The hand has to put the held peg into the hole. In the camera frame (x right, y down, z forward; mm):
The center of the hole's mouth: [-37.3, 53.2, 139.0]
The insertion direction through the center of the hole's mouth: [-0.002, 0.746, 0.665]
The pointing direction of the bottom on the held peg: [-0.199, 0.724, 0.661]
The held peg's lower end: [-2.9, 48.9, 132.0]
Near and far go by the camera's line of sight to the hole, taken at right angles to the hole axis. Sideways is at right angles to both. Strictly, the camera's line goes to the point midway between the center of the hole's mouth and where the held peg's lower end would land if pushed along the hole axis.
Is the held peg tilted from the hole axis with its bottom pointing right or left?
left

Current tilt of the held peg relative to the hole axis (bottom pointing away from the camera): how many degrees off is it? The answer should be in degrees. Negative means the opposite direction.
4

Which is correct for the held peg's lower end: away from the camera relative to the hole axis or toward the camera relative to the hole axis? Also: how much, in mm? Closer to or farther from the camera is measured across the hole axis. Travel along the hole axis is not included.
12.0 mm toward

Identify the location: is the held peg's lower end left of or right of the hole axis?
right
